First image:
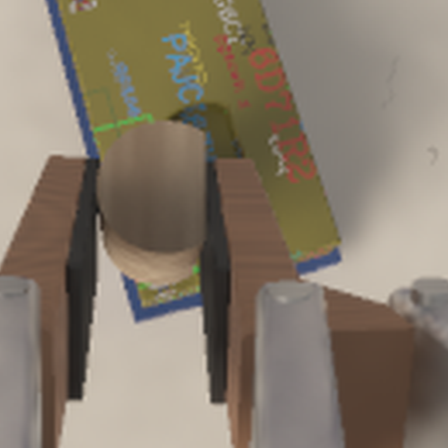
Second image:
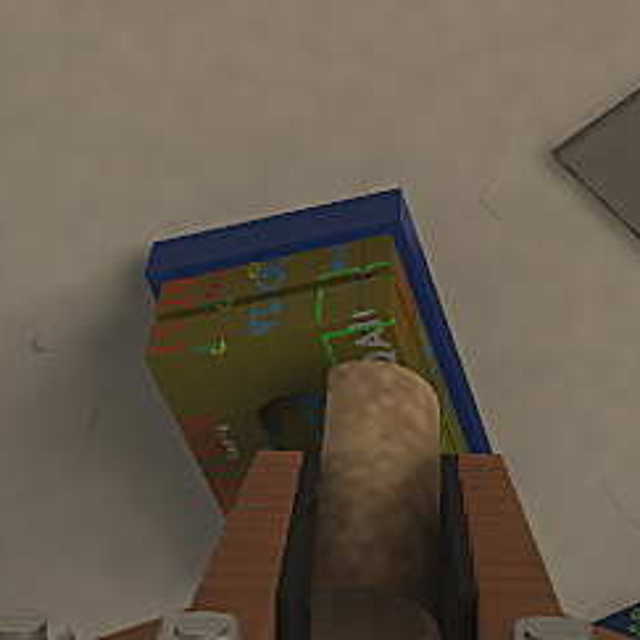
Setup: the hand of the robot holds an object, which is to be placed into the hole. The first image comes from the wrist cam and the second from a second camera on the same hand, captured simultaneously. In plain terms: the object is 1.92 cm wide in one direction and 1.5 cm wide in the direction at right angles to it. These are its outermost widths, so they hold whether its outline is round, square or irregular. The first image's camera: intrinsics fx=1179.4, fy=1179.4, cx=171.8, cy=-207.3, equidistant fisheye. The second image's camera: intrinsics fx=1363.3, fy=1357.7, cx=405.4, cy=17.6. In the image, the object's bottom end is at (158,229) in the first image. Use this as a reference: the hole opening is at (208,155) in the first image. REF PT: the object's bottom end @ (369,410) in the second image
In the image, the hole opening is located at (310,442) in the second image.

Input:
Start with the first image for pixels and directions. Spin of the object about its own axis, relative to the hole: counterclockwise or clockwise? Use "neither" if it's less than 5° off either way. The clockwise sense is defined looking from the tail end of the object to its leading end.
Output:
clockwise
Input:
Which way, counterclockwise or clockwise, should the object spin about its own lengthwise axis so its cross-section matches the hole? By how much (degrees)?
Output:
17° counterclockwise
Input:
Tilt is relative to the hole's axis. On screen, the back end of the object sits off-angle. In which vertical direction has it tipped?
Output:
Up
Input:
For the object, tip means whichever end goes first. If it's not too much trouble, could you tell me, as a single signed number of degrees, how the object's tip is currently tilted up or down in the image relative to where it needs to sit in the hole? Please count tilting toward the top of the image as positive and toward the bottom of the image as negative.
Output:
-2°
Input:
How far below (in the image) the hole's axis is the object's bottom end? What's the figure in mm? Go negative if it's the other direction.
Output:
14.4
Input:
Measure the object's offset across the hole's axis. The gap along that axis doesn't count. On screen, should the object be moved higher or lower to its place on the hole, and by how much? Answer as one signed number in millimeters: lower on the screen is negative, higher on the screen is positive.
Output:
+14.4 mm
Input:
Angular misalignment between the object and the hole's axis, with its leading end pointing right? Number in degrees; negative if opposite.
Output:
-1
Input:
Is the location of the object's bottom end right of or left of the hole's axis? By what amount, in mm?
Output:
8.8 mm left
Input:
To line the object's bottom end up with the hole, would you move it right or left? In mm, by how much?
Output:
8.8 mm right
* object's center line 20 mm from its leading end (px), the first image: (162,206)
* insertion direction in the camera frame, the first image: [-0.02, 0.49, 0.87]
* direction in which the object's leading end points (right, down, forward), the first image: [-0.04, 0.52, 0.85]
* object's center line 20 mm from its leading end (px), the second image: (363,534)
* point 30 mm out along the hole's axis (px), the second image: (296,622)
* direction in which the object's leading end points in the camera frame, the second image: [0.02, -0.53, 0.85]
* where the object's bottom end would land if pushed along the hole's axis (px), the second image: (370,370)
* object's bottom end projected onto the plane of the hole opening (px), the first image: (158,235)
